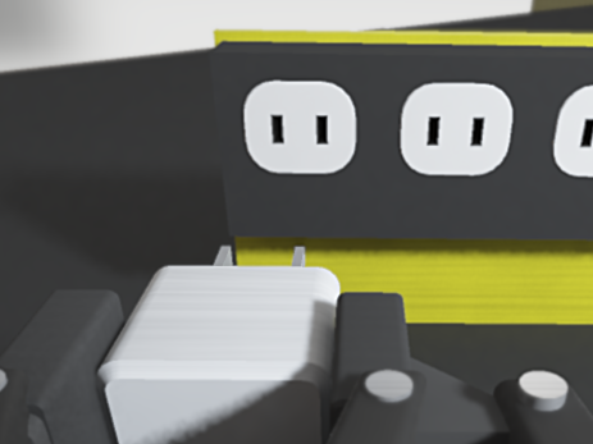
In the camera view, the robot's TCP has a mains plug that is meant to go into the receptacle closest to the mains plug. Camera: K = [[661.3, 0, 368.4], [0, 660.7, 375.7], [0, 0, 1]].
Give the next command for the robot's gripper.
It's lined up and straight, so push it straight in.
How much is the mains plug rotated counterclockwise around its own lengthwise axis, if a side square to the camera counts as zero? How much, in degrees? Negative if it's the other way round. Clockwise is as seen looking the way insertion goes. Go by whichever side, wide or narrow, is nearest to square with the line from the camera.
19
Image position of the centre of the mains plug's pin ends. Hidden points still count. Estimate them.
(264, 262)
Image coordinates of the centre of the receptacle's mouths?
(299, 129)
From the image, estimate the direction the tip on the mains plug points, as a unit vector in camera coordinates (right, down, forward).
[-0.01, -0.57, 0.82]
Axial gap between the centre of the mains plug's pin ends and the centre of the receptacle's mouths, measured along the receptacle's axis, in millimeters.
89.1 mm
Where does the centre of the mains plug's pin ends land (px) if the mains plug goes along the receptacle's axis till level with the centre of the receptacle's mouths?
(301, 129)
